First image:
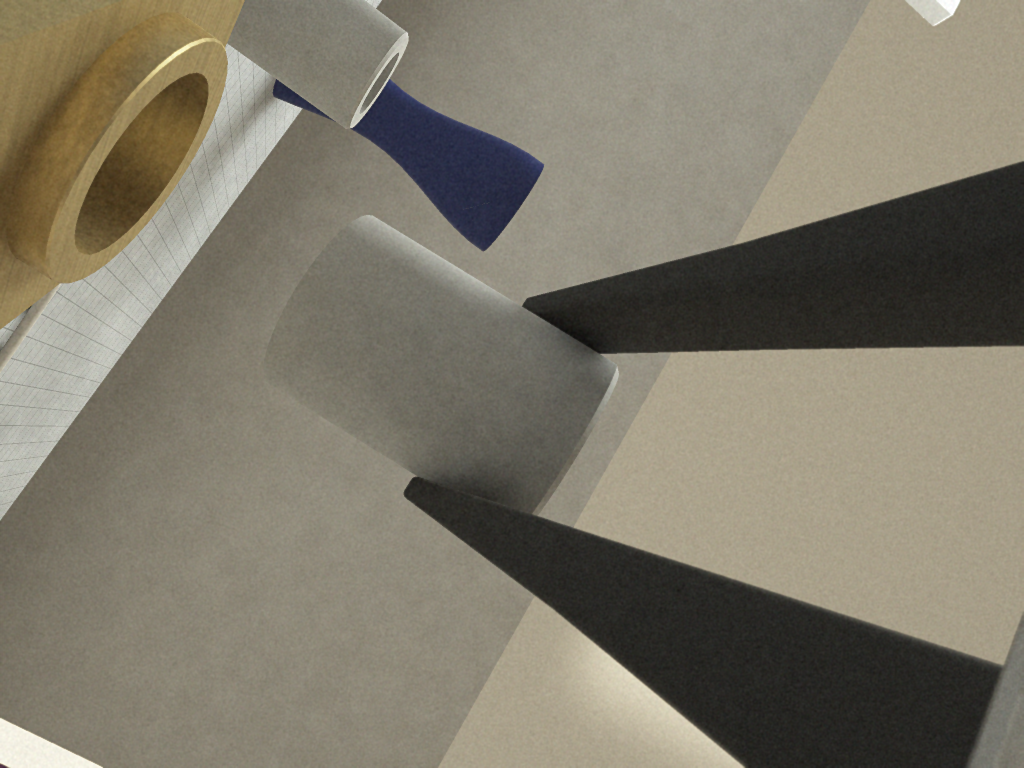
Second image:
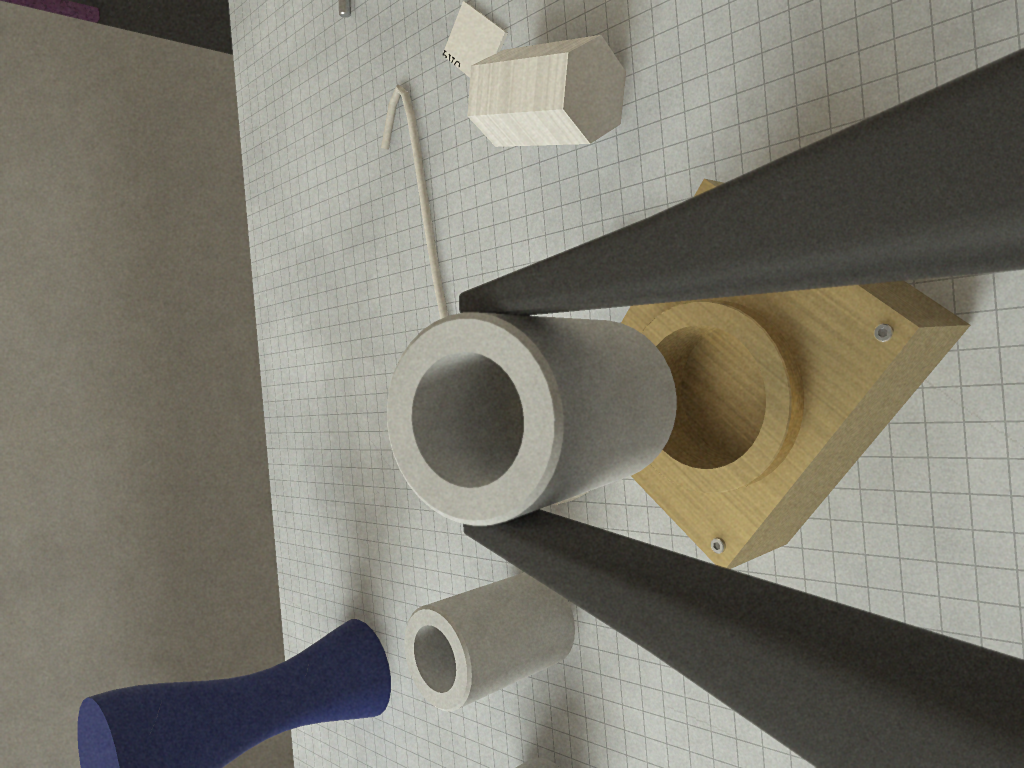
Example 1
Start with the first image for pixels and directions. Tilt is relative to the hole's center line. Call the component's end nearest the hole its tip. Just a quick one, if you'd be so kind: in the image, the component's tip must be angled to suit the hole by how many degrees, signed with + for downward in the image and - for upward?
-2°

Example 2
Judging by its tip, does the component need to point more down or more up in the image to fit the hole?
up

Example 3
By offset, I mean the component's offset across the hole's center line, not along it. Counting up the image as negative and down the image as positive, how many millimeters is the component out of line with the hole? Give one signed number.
+2.8 mm

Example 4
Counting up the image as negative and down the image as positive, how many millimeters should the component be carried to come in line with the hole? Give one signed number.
-2.8 mm

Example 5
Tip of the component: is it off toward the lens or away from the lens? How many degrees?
Away from the lens, 14°

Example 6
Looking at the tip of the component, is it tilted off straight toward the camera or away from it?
Away

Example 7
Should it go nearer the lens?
Yes

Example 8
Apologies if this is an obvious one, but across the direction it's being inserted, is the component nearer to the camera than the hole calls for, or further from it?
further
